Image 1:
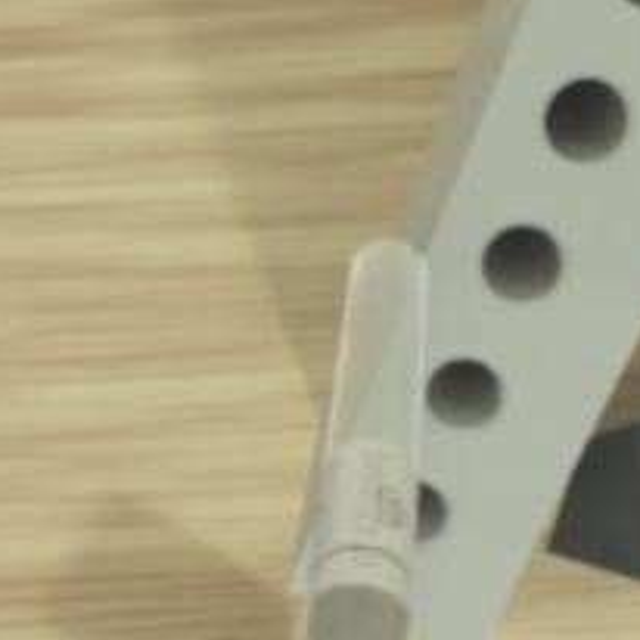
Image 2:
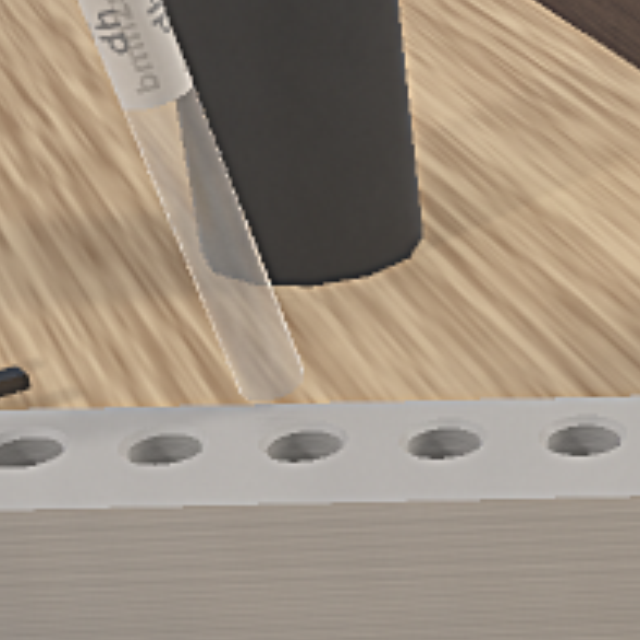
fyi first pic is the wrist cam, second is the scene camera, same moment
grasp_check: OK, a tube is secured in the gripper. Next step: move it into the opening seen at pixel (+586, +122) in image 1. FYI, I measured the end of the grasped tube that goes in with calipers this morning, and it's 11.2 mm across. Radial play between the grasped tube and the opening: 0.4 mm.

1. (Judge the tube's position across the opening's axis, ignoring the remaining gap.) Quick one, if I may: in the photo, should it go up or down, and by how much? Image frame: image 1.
Up, 20.8 mm
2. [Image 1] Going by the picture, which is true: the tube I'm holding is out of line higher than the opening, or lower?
lower
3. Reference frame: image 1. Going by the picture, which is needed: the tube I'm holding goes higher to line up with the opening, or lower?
higher
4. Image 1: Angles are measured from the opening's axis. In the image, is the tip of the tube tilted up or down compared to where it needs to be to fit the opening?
up
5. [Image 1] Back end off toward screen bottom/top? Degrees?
Toward screen bottom, 12°
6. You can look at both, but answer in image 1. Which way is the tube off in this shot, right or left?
It's off to the left.
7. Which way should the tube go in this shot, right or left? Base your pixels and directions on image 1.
It should go right.
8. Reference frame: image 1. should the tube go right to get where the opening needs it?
yes
